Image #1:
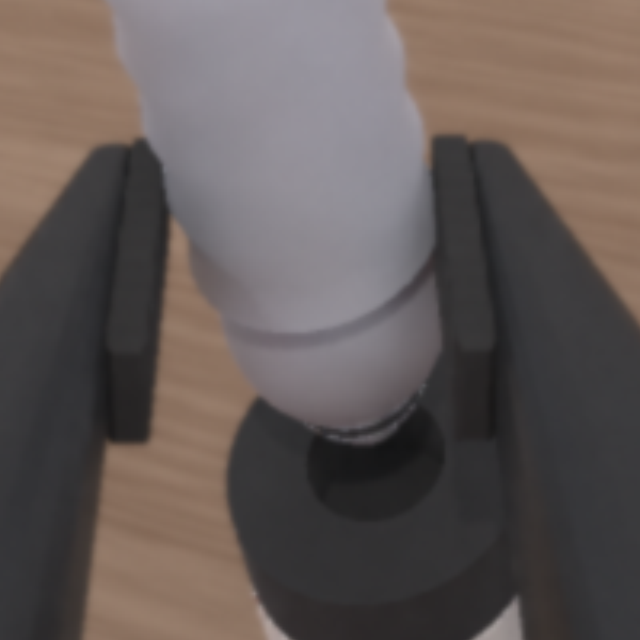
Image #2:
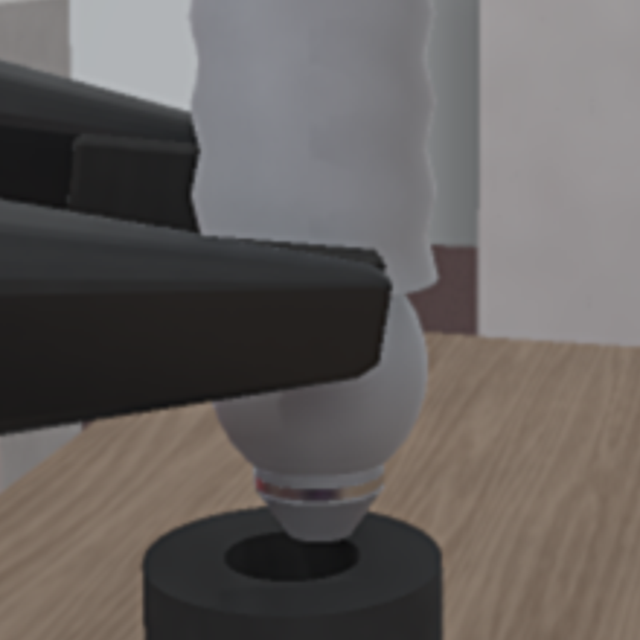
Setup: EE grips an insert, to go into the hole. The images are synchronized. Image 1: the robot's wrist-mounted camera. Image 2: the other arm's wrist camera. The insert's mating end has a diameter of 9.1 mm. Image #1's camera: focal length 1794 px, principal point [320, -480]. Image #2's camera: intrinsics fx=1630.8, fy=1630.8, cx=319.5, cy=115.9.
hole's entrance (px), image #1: [375, 456]
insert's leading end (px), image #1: [369, 414]
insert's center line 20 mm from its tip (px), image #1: [306, 199]
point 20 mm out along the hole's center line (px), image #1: [319, 241]
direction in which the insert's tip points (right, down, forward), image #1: [0.21, 0.89, 0.40]
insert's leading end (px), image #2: [320, 530]
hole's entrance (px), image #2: [292, 555]
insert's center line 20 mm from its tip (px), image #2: [315, 247]
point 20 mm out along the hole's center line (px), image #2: [287, 273]
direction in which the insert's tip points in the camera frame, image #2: [0.02, 1.00, 0.08]
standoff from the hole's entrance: 2 mm
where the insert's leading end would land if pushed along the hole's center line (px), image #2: [320, 552]
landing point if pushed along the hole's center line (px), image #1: [373, 430]
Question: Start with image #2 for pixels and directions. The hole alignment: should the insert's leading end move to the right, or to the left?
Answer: left
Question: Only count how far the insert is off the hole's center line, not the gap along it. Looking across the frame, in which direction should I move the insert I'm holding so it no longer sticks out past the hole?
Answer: To the left.
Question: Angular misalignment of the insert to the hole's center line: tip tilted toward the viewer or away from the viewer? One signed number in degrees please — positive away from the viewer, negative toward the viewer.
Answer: -1
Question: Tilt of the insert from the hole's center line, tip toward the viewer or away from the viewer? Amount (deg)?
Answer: 1° toward
